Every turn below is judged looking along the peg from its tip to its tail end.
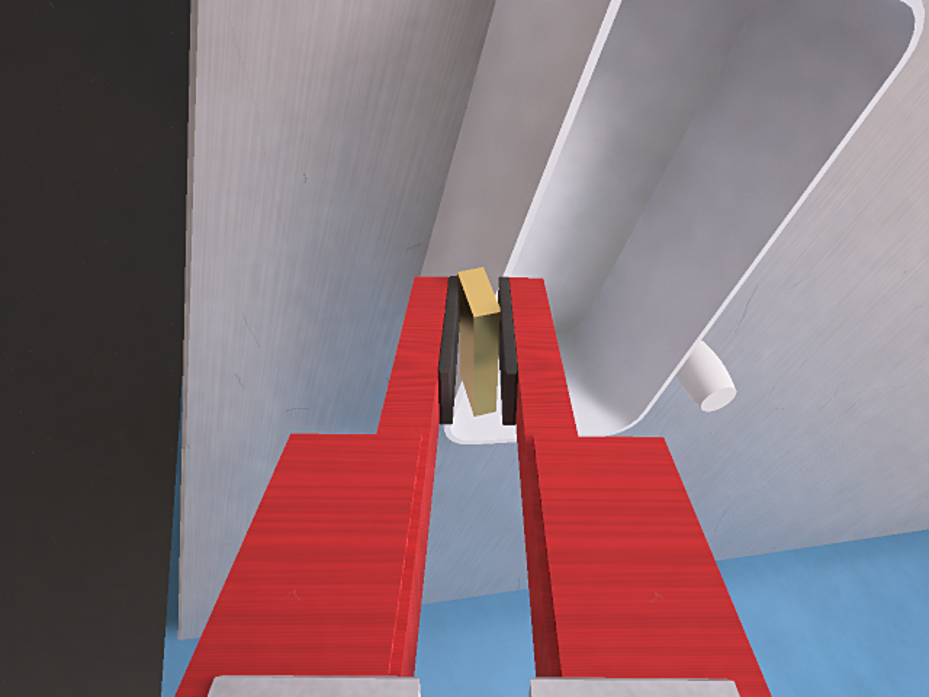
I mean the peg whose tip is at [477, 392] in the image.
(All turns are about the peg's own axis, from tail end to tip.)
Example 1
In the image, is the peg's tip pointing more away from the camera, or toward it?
Away

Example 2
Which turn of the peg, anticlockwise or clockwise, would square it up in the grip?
Anticlockwise
